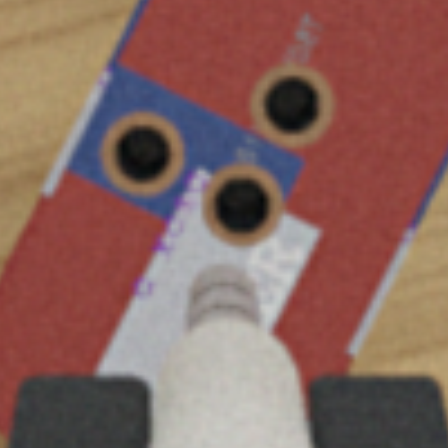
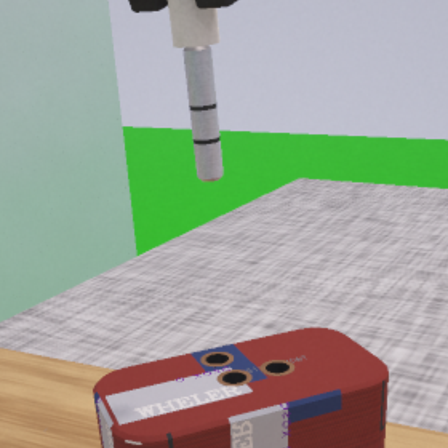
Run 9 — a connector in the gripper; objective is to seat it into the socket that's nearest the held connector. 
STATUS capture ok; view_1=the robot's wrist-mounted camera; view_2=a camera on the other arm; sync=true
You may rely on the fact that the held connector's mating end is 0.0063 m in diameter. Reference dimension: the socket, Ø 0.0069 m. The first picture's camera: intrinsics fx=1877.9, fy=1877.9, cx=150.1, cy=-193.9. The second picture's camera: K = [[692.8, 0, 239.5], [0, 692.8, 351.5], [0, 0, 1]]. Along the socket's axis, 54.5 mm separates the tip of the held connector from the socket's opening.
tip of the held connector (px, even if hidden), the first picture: (223, 296)
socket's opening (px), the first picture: (242, 205)
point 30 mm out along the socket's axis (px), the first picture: (246, 238)
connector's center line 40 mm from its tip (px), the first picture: (229, 434)
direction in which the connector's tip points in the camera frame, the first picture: [0.03, 0.03, 1.00]
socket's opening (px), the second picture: (234, 378)
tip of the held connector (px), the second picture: (210, 179)
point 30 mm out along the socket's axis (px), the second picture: (229, 274)
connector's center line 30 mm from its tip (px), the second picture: (196, 44)
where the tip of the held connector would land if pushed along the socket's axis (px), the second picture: (222, 378)
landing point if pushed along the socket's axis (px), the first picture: (220, 222)
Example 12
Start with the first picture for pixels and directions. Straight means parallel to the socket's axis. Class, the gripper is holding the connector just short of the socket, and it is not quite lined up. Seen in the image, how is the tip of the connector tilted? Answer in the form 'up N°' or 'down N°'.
up 4°
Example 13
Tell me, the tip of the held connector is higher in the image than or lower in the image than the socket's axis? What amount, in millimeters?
lower, 1.9 mm
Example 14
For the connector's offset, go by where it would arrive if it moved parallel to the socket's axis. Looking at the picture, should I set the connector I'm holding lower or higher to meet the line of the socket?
higher
